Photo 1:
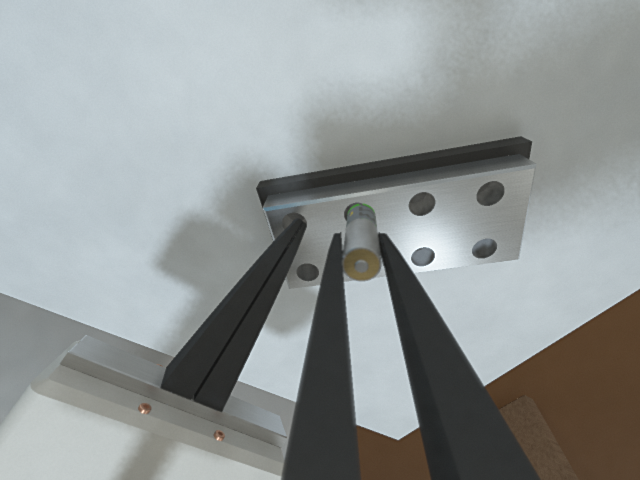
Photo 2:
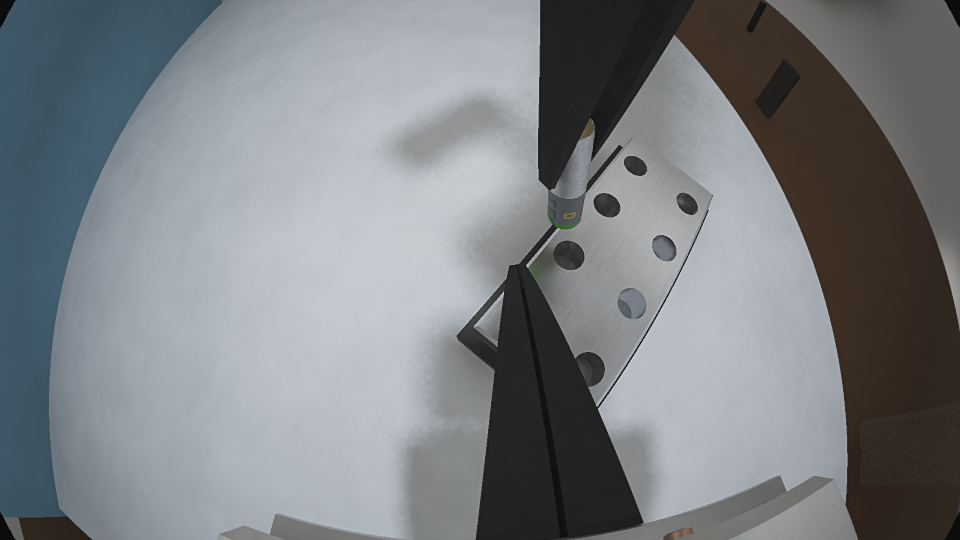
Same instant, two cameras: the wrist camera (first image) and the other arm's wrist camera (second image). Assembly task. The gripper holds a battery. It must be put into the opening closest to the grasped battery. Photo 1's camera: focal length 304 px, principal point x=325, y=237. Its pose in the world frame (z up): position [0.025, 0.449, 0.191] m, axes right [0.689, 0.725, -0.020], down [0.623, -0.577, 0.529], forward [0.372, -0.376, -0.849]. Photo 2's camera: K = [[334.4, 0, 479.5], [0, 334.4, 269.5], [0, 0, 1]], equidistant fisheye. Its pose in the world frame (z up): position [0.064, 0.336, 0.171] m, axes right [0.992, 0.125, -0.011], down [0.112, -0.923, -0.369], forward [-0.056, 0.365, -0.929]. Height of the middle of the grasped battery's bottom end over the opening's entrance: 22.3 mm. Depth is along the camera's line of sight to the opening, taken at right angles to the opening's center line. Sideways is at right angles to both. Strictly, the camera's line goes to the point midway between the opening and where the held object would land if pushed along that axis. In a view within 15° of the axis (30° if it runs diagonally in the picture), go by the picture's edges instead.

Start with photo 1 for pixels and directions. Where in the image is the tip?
x=361, y=216
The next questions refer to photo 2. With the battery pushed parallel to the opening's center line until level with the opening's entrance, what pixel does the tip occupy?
x=554, y=239
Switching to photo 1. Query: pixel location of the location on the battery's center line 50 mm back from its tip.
x=361, y=265
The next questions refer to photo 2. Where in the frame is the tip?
x=564, y=215
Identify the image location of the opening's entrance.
x=569, y=255
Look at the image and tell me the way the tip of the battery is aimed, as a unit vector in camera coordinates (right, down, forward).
[0.16, 0.41, 0.90]
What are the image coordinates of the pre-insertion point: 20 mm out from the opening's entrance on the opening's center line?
x=580, y=235
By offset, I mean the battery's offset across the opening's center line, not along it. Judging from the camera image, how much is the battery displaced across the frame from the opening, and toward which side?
9 mm toward the left
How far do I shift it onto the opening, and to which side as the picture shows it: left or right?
9 mm to the right
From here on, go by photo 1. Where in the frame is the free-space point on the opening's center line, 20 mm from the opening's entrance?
x=359, y=231
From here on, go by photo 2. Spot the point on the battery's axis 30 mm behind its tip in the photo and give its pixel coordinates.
x=568, y=167
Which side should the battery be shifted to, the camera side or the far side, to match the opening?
The camera side, 4 mm.
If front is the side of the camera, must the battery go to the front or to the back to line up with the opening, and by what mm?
To the front, 4 mm.
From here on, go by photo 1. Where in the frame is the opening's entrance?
x=356, y=214
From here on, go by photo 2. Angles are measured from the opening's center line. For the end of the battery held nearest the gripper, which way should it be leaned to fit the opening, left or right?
right
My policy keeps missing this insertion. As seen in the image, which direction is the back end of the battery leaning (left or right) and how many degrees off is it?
Left, 9 degrees
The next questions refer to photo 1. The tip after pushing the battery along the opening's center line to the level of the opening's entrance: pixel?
x=358, y=198
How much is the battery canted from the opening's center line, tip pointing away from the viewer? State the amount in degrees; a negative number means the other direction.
8
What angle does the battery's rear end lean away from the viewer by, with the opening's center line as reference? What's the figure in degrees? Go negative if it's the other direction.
-8
